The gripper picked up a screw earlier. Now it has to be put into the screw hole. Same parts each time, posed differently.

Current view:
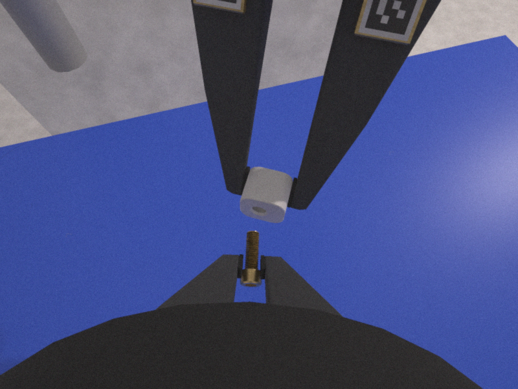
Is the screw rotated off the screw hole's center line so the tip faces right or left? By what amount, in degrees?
left, 13 degrees

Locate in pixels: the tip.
(253, 232)

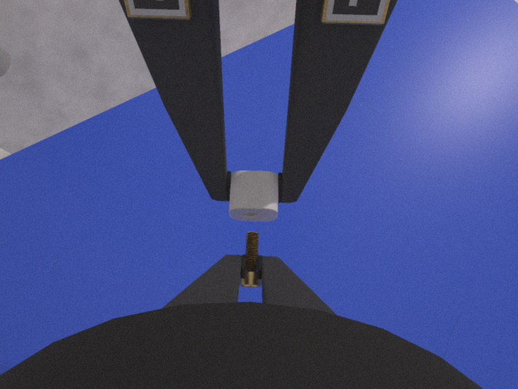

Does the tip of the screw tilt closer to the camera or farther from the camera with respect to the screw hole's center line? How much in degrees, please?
0 degrees

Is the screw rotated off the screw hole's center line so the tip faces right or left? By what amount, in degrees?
0 degrees

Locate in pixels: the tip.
(252, 233)
